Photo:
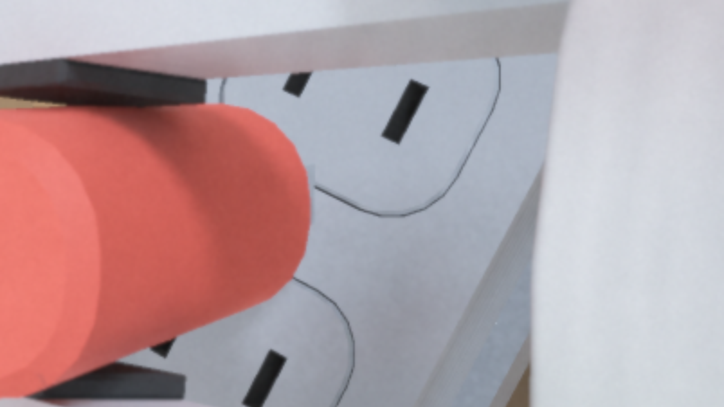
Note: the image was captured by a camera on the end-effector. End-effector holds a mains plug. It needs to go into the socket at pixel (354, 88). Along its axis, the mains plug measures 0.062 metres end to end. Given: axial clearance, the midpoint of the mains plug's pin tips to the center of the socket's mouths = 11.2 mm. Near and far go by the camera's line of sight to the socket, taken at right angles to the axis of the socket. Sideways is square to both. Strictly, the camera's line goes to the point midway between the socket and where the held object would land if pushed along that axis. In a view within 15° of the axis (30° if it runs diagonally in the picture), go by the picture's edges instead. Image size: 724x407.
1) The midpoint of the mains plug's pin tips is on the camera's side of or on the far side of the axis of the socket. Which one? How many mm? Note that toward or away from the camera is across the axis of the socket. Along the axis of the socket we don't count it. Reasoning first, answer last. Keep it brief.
Tip at [251, 190], socket at [354, 88]
Gap along the axis ≈ 11.2 mm
Pushed straight in, it lands at [281, 203]
Its miss has a component of 2.5 px away from the camera
Scale that way ≈ 8.55 px/mm
Offset = 2.5 / 8.55 = 0.3 mm
Answer: 0.3 mm to the far side
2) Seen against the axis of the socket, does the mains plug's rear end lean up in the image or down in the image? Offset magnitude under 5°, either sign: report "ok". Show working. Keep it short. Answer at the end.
Tip at [251, 190]
30 mm back along its center line: [126, 216]
If it were straight, that would be at [149, 148]
The difference has a component of 70.0 px down in the image
At about 11.23 px/mm, that's 70.0 / 11.23 = 6.2 mm
Its rear end leans asin(6.2 / 30) = 12° that way, so its tip points up in the image
Answer: Down
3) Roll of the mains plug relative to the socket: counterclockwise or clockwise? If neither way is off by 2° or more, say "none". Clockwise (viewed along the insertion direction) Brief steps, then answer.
Across its tip, its midline runs from [251, 220] to [252, 161]
Matched to the socket, that would run from [240, 217] to [263, 164]
So it's rolled about 23° counterclockwise
Answer: Counterclockwise
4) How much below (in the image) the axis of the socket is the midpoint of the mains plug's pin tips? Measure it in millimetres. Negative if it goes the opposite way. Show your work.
Tip at [251, 190], socket at [354, 88]
Gap along the axis ≈ 11.2 mm
Pushed straight in, it lands at [281, 203]
Its miss has a component of 135.5 px down in the image
Scale that way ≈ 8.93 px/mm
Offset = 135.5 / 8.93 = 15.2 mm
Answer: 15.2
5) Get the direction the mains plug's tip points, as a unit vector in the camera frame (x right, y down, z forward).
[0.51, -0.08, 0.86]
